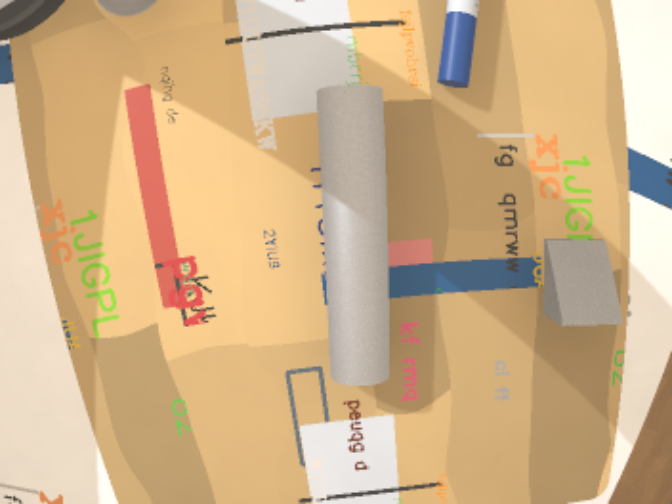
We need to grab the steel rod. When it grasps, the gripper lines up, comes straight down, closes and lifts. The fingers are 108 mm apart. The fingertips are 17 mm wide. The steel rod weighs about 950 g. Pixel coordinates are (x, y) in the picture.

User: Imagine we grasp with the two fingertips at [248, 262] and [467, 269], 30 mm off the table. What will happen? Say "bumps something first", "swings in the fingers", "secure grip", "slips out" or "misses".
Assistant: slips out
